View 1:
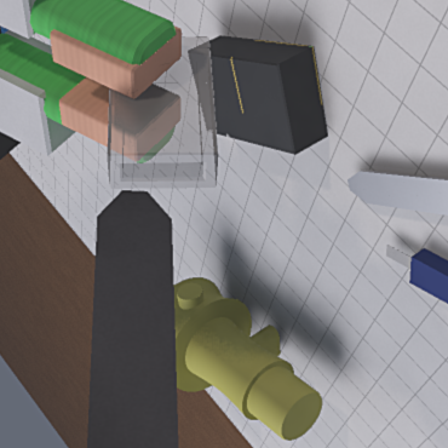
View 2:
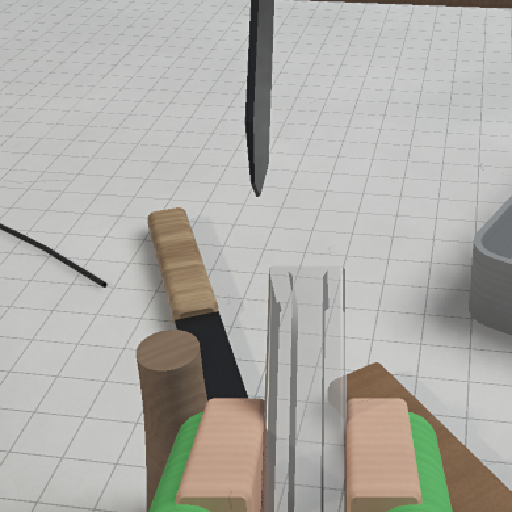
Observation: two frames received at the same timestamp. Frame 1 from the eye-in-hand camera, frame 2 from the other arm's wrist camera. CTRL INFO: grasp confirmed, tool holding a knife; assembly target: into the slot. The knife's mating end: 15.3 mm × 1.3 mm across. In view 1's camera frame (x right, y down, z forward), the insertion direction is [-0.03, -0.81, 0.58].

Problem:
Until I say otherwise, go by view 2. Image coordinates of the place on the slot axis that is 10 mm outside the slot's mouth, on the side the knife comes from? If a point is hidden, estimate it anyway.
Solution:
(310, 231)

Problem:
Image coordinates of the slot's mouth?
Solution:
(309, 290)

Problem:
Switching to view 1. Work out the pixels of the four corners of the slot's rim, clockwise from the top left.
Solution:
(122, 165), (203, 164), (202, 178), (123, 179)

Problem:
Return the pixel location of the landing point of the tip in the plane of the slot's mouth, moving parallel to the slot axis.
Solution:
(135, 143)

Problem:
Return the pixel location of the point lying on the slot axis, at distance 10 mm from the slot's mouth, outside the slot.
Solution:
(163, 203)

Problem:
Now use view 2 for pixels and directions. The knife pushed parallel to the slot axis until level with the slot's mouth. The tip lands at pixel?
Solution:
(251, 278)

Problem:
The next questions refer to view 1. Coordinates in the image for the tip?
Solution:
(134, 191)

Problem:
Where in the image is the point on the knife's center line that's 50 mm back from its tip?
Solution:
(133, 397)

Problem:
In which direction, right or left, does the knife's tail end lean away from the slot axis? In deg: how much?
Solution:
0°

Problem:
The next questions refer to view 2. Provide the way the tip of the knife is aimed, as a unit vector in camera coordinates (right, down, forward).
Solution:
[0.00, 0.92, -0.39]

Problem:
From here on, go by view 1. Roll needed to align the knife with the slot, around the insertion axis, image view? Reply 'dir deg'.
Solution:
ccw 5

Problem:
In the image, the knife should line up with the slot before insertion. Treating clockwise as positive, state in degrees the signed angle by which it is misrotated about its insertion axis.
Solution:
+5°

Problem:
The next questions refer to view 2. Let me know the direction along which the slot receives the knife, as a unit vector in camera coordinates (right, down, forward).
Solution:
[0.00, 0.92, -0.39]

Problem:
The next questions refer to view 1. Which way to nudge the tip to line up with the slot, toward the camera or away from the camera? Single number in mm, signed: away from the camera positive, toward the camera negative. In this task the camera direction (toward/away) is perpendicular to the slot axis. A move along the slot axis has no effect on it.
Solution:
8.5

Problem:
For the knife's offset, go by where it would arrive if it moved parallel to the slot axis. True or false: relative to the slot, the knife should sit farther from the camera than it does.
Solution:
True

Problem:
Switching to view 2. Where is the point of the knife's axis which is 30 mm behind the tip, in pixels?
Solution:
(262, 29)

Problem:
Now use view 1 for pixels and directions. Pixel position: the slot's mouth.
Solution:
(162, 172)

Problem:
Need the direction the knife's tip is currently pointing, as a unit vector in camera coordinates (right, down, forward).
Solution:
[-0.03, -0.81, 0.58]

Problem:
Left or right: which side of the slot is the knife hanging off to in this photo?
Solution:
left

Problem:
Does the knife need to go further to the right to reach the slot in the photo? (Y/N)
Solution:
Y

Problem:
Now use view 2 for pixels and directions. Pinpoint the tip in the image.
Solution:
(255, 190)

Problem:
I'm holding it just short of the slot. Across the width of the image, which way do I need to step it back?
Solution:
To the right.
